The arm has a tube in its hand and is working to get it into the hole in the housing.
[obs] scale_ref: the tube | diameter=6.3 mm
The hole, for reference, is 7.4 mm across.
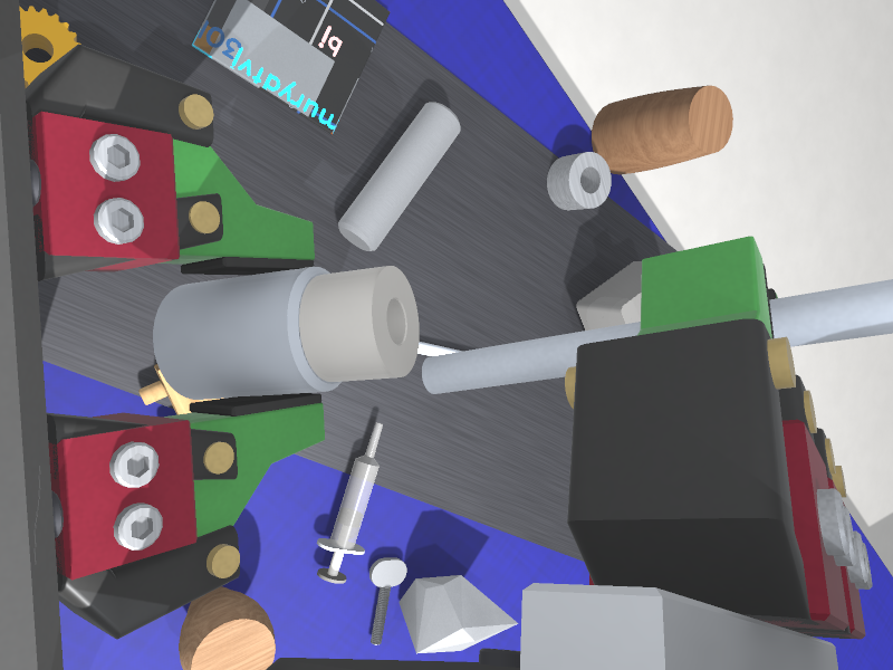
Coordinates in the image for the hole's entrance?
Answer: [397, 321]

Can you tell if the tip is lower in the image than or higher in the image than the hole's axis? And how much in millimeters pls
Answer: lower, 9.3 mm

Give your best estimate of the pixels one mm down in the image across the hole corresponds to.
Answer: 6.2

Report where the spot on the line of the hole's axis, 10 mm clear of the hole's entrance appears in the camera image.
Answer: [455, 315]

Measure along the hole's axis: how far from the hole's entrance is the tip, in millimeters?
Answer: 2.9 mm

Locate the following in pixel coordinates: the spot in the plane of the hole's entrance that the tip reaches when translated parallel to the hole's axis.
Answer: [416, 376]

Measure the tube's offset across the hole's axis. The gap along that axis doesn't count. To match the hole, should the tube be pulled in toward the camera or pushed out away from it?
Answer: Pulled in

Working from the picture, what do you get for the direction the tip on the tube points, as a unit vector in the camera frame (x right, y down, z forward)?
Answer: [-0.84, 0.16, 0.52]

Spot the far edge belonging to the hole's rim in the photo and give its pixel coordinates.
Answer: [406, 321]

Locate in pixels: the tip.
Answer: [432, 375]

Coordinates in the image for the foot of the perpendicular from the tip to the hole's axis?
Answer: [413, 319]

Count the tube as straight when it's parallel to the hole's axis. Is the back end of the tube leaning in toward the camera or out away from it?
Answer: toward

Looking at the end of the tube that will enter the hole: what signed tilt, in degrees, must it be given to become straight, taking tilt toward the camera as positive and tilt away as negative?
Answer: 11.2°

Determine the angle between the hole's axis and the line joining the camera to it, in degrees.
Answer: 65.7°

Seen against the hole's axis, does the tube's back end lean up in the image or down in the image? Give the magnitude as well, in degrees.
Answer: up, 4.3°

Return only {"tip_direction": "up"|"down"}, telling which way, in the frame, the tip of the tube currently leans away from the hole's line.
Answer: {"tip_direction": "down"}
